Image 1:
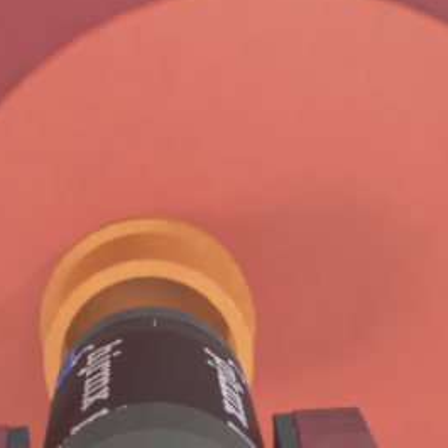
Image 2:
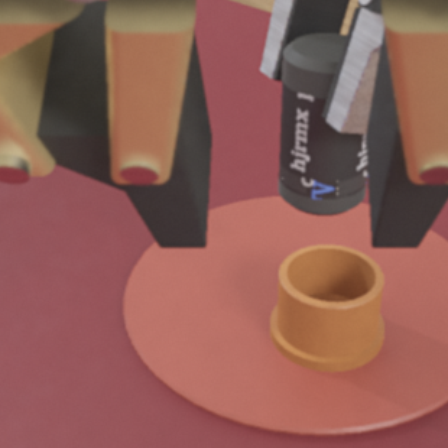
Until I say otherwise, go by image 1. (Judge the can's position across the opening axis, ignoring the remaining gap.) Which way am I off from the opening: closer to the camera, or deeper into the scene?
Closer to the camera.
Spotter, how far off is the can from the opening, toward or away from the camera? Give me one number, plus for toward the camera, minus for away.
+5.2 mm
